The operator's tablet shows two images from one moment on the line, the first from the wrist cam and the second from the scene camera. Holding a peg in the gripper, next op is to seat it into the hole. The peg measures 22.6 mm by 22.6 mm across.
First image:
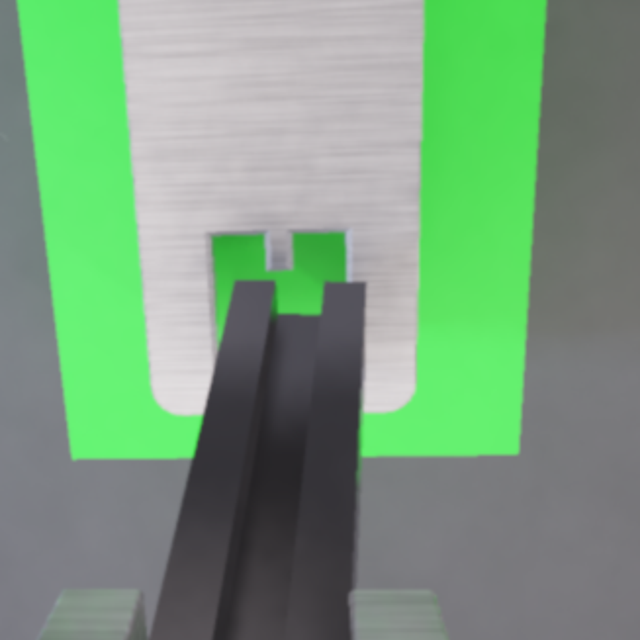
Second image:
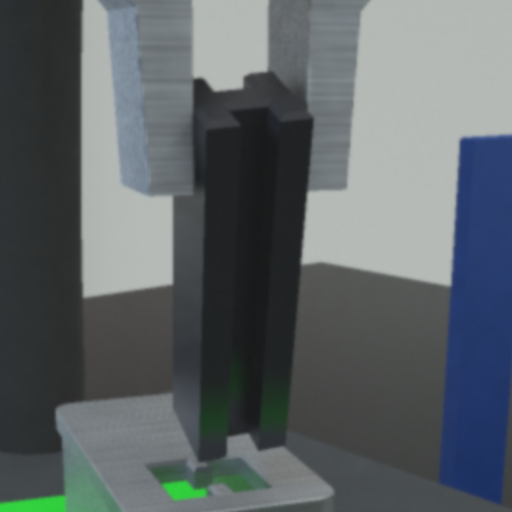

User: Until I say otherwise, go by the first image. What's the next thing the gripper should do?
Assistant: Tilt the peg's back end 3.1 deg right and 21.5 deg towards the camera, pivoting on its tip. Move the peg 4 mm left. Then push it straight in.
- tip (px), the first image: [302, 327]
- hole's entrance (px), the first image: [280, 300]
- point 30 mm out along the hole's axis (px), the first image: [274, 355]
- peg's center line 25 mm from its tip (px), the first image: [289, 428]
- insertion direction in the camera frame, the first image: [0.06, -0.32, 0.94]
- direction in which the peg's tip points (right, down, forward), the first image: [0.13, -0.64, 0.76]
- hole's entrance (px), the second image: [209, 474]
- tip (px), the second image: [227, 429]
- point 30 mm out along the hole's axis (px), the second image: [209, 361]
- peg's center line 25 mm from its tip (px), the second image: [231, 349]
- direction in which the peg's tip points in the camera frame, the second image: [-0.05, 0.77, 0.64]
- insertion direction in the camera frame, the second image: [-0.01, 0.95, 0.31]
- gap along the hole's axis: 12 mm
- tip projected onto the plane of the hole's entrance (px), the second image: [227, 474]
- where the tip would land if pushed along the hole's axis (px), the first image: [303, 306]

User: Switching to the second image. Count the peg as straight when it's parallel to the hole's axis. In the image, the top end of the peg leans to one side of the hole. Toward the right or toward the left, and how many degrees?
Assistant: Toward the right, 1.8°

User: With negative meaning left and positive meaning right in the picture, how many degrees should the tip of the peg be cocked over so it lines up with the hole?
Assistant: 1.8°

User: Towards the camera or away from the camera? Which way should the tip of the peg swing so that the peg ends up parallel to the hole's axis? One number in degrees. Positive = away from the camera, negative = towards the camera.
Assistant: -21.6

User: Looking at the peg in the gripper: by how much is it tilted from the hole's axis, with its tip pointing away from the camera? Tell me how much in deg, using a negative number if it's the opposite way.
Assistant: 21.6
